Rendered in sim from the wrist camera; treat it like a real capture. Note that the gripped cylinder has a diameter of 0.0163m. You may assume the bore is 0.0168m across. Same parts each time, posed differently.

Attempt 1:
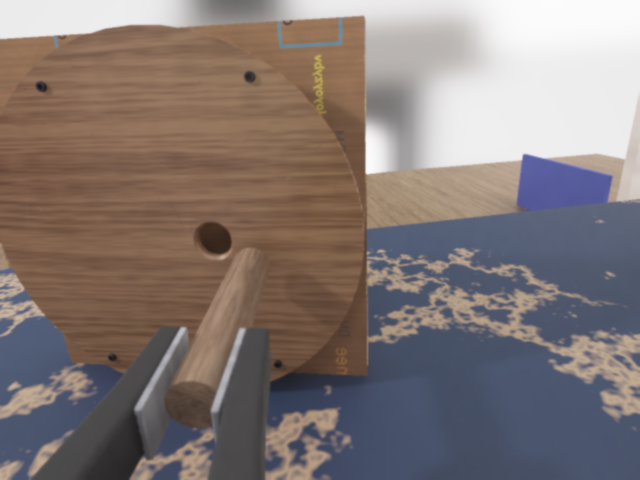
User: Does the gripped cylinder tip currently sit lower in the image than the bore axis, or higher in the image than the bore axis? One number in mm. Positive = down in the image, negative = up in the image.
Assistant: 6.6

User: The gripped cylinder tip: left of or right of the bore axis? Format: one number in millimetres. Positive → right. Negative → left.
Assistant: 20.5

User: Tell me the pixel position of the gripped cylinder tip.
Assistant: [251, 264]

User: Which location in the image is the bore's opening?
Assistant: [213, 241]

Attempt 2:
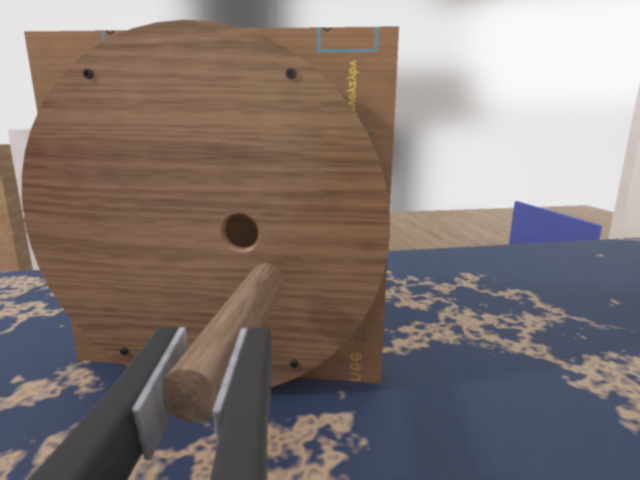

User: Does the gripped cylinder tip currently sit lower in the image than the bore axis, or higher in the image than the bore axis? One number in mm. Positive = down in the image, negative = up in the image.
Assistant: 18.3

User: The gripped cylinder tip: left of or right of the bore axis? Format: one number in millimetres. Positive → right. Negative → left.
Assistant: 15.4

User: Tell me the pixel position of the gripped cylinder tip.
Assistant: [267, 280]

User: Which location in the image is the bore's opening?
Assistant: [240, 233]
